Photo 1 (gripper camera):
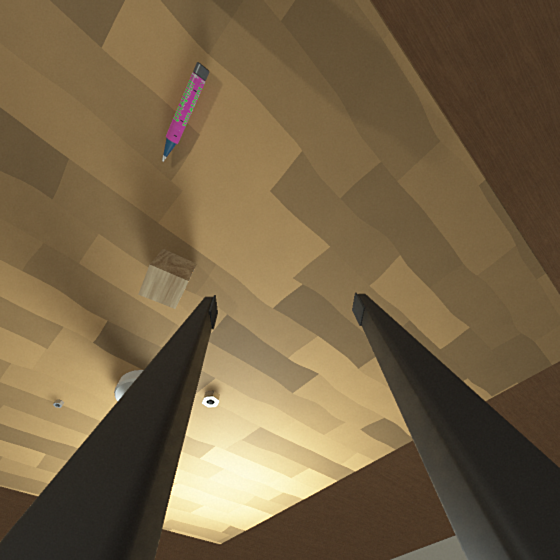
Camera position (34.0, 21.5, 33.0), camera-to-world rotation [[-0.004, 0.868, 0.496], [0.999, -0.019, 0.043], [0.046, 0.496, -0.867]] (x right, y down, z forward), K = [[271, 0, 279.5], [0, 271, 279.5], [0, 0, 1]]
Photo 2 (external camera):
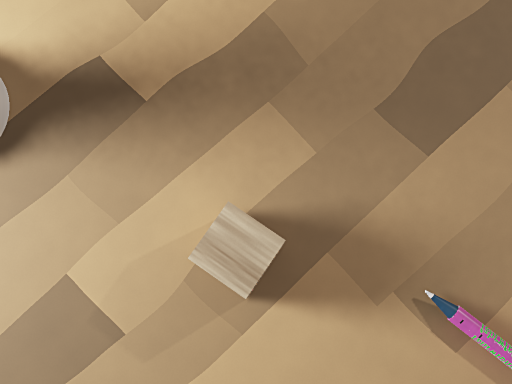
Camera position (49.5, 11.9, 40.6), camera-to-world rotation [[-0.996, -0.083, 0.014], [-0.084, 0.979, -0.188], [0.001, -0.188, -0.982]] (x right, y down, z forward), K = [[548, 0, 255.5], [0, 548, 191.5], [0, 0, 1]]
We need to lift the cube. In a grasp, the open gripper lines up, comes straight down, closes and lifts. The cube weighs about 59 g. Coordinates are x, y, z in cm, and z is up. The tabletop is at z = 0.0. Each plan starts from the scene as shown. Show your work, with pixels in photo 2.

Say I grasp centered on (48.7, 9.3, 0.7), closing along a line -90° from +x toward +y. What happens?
Open fingertips: (265, 317) and (274, 209)
Their height above the table: 0.7 cm
Way in: clear.
The fingers overlap it by 4.0 cm from their tips.
They meet a corner or a slope.
That's too steep for friction to hold.
Answer: It slips out as the fingers close.

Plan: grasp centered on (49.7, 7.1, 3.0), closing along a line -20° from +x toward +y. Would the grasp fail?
Open fingertips: (207, 202) and (310, 250)
Their height above the table: 3.0 cm
Way in: clear.
The fingers overlap it by 1.6 cm from their tips.
Width at the pads: 4.6 cm
Once gripped, the pads press on it about 5° from head-on.
Weight: about 59 g
Center of mass: (237, 252), 2.1 cm horizontally from the middle of where it's gripped
The pads can hold that.
Answer: No.

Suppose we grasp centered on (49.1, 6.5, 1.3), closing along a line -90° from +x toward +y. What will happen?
Open fingertips: (262, 277) and (271, 170)
Their height above the table: 1.3 cm
Way in: a finger hits the cube at (254, 274).
Answer: A finger hits the cube on the way in.

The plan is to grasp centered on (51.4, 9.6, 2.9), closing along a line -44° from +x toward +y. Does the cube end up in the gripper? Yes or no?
Open fingertips: (194, 218) and (268, 304)
Their height above the table: 2.9 cm
Way in: clear.
The fingers overlap it by 1.7 cm from their tips.
Width at the pads: 5.0 cm
Once gripped, the pads press on it about 15° from head-on.
Weight: about 59 g
Center of mass: (237, 252), 0.8 cm horizontally from the middle of where it's gripped
The pads can hold that.
Answer: Yes

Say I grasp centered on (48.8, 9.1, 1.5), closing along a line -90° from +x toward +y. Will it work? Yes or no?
Open fingertips: (264, 315) and (273, 204)
Their height above the table: 1.5 cm
Way in: clear.
The fingers overlap it by 3.1 cm from their tips.
They meet a corner or a slope.
That's too steep for friction to hold.
Answer: No
